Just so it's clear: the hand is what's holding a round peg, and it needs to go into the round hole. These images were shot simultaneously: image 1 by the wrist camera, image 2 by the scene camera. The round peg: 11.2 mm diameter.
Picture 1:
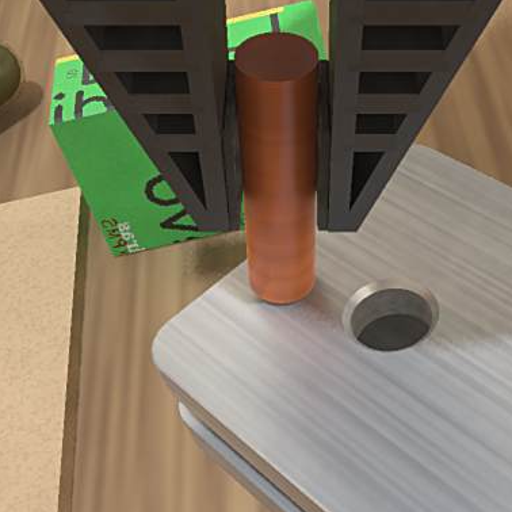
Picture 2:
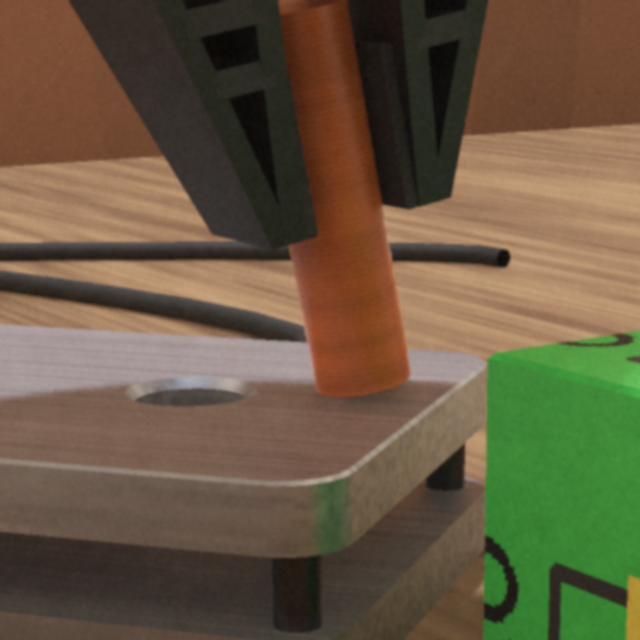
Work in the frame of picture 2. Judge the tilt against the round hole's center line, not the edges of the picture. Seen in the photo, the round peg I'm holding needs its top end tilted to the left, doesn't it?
No
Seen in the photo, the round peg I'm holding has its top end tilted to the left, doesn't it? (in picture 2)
Yes
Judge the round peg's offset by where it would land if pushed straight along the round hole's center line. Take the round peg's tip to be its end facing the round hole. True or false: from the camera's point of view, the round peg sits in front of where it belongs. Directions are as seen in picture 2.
True
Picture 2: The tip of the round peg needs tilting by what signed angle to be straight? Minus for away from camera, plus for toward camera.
+4°
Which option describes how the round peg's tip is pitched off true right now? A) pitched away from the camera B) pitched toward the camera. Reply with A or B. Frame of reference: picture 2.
A
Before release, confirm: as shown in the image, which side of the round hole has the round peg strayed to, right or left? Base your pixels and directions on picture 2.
Right
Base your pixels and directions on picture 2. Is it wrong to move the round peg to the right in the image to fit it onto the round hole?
Yes
